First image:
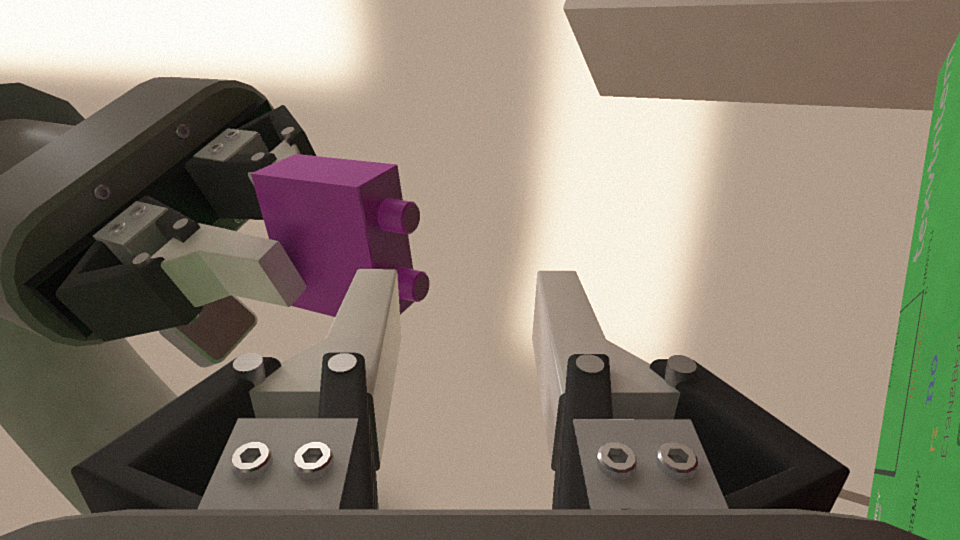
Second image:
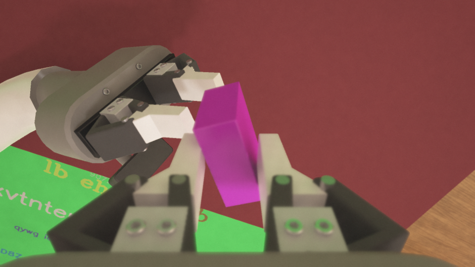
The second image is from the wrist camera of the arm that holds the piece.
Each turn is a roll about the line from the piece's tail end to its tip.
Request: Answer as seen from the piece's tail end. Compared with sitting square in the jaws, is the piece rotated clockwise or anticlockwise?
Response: anticlockwise
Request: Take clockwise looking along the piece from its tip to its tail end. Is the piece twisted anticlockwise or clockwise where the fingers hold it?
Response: clockwise
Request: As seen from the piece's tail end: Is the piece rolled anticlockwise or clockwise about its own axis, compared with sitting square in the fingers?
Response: anticlockwise
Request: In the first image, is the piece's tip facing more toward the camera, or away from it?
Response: toward
